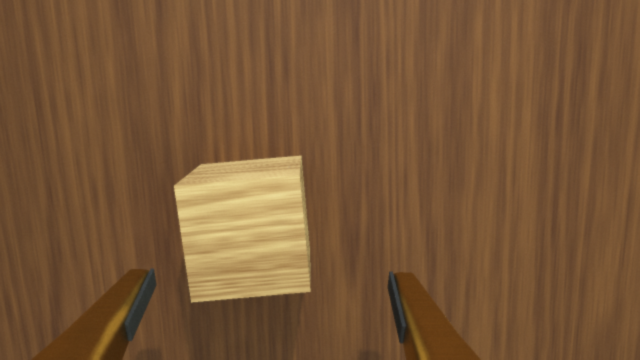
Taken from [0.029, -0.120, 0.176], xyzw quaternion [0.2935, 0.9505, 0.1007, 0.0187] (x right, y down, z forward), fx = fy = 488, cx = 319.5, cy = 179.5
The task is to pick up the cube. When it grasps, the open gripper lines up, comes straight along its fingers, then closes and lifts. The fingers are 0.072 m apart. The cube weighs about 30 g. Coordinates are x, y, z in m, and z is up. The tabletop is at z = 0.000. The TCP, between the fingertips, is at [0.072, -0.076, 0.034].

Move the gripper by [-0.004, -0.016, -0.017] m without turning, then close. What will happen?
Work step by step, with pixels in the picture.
Open fingertips: [152, 214] and [365, 217]
Their height above the table: 0.017 m
Way in: clear.
The fingers overlap it by 0.022 m from their tips.
Width at the pads: 0.037 m
Once gripped, the pads press on it about 5° from head-on.
Weight: about 30 g
Center of mass: [251, 222]
The pads can hold that.
Answer: It's held firmly, and lifts cleanly.

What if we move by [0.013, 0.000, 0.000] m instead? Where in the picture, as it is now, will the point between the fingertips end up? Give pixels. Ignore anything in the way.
[237, 300]

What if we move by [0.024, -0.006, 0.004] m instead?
[195, 310]

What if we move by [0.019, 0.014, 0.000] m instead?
[250, 343]

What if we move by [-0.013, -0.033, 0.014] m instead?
[238, 178]

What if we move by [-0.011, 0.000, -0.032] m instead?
[302, 228]

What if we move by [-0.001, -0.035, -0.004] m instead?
[210, 183]
